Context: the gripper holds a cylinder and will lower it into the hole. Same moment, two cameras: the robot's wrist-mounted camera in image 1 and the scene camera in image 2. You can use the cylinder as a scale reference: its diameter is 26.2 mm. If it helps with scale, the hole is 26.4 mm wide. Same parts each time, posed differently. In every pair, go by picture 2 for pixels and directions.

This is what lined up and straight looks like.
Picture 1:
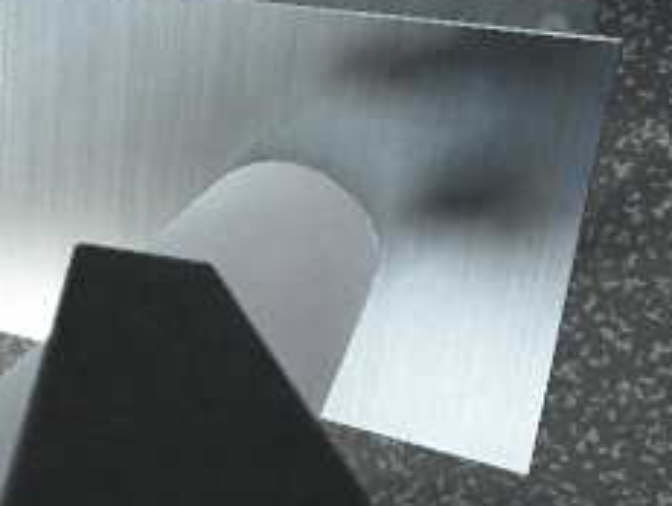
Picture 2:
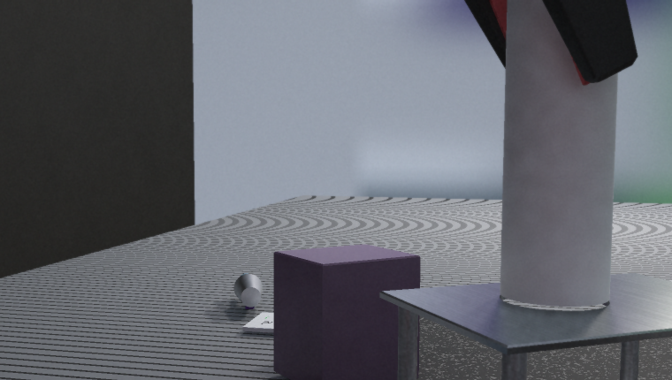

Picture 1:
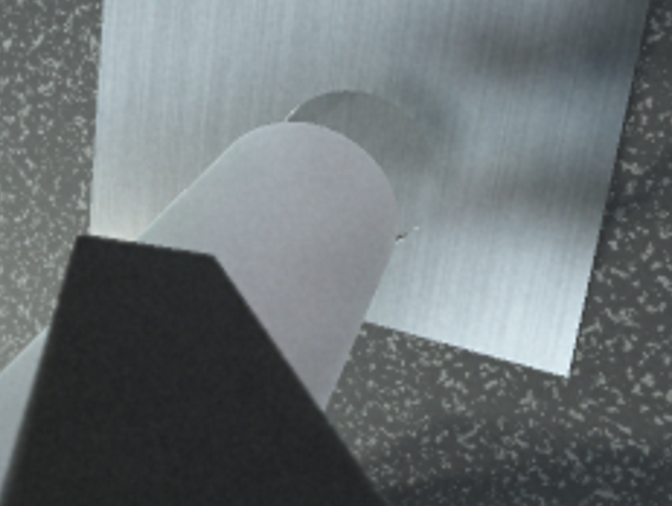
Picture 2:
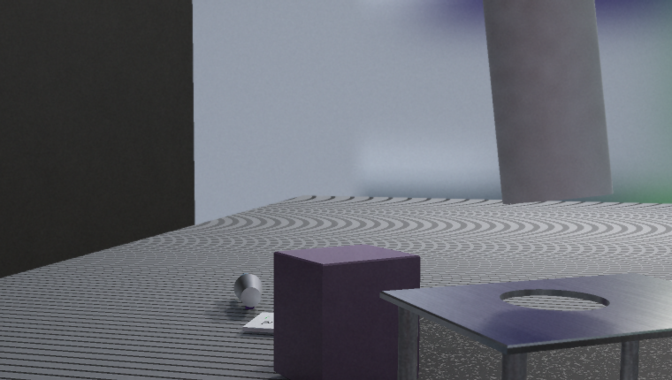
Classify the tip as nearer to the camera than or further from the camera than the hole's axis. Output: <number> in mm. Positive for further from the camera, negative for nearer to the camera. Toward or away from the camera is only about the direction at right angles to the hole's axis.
-0.1
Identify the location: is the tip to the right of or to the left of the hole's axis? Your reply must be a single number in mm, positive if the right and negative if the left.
0.0
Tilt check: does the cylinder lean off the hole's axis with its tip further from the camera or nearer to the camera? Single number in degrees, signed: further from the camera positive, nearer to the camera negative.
-3.0
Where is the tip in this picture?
(556, 198)

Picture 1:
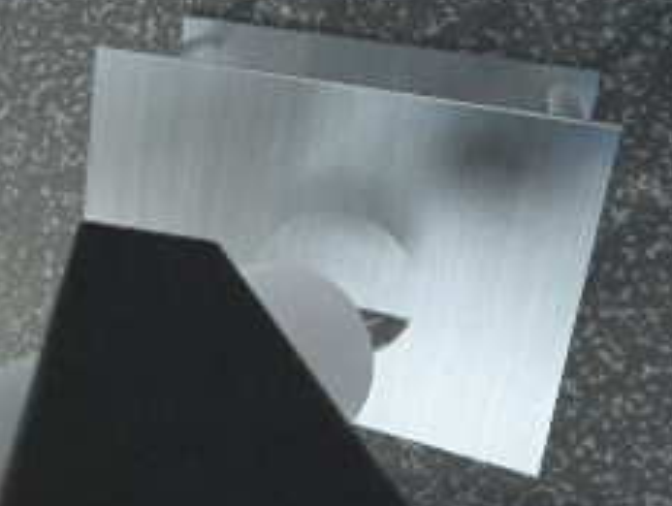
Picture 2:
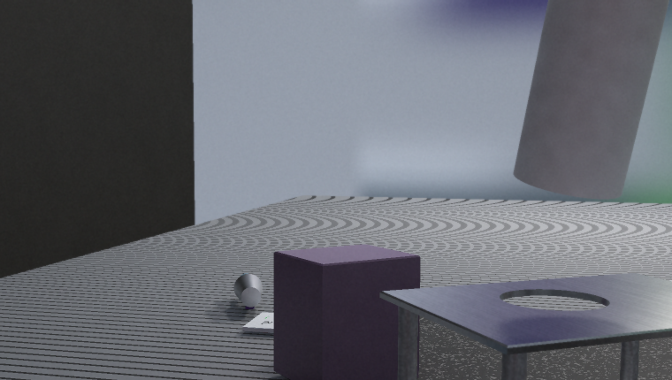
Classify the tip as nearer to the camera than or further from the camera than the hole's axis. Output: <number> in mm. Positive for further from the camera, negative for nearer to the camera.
+1.4
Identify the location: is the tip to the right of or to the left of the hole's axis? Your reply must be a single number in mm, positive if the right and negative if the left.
+2.2
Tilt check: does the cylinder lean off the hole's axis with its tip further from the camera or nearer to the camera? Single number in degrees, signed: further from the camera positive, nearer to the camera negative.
+9.1
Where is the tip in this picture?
(566, 182)

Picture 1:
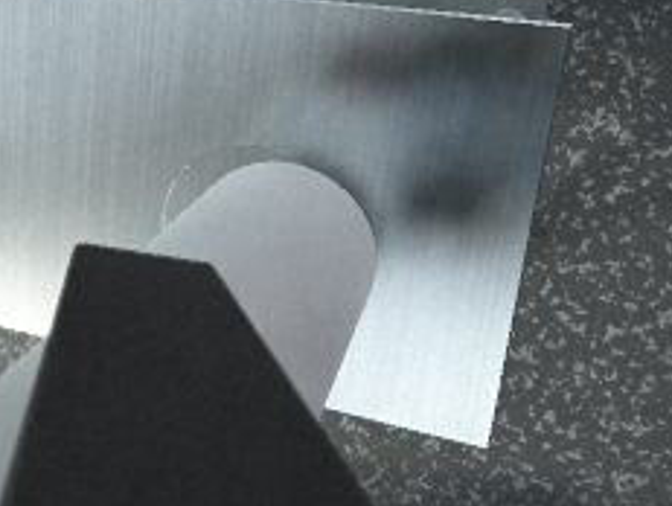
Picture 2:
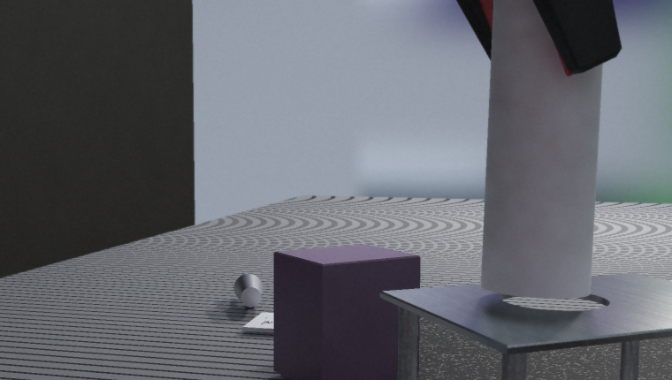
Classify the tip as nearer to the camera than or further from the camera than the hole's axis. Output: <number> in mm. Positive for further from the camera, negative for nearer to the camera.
-2.4
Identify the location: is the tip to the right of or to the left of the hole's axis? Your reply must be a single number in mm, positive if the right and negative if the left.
-4.6
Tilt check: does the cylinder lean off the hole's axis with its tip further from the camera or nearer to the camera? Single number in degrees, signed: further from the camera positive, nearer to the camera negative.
-1.7
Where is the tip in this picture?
(534, 289)

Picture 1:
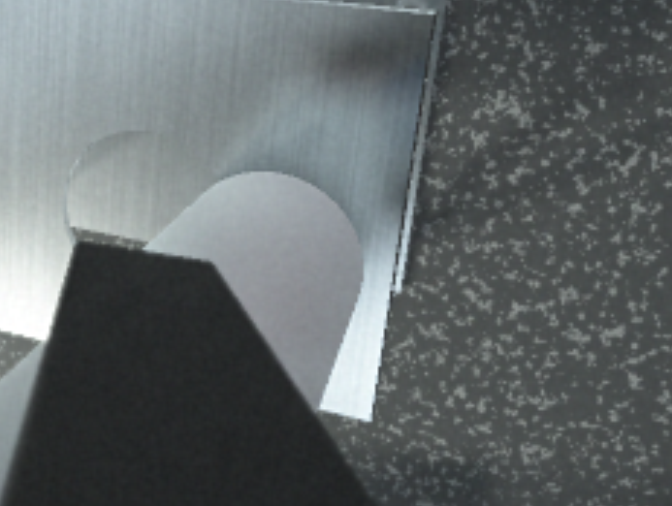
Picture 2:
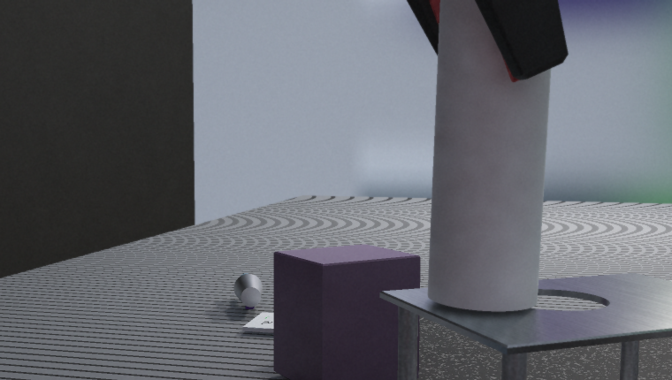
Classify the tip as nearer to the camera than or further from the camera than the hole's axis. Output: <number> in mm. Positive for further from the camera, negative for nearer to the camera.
-8.5
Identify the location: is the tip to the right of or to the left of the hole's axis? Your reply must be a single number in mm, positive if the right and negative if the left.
-17.2
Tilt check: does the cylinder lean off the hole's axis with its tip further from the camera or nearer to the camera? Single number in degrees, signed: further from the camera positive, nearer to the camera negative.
+1.1
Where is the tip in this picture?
(481, 298)

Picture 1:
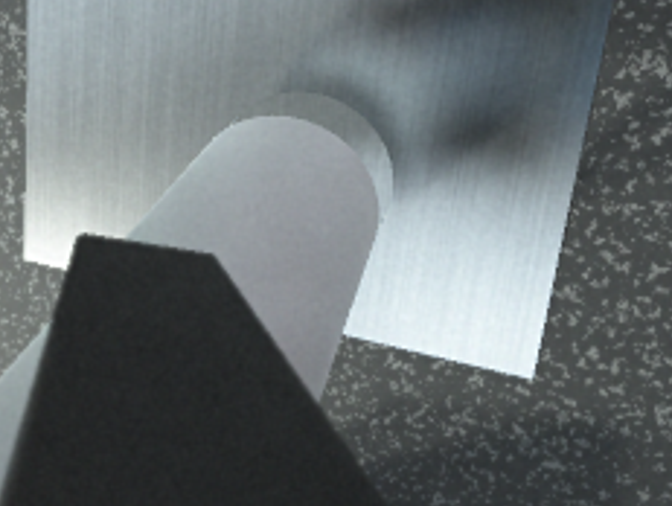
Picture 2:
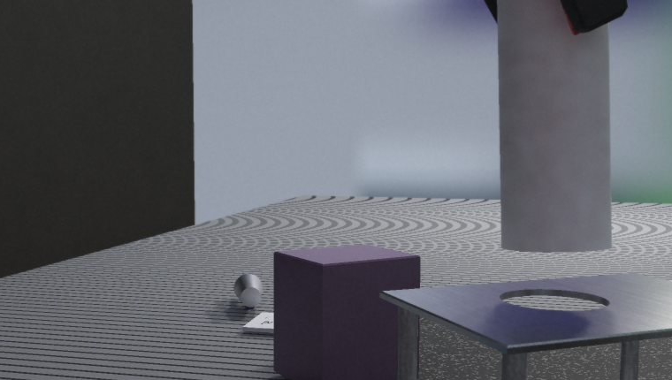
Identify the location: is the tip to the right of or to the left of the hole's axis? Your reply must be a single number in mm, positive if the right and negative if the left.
+0.1
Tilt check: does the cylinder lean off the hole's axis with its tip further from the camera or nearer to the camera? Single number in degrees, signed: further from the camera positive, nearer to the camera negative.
-2.6
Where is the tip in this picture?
(555, 247)
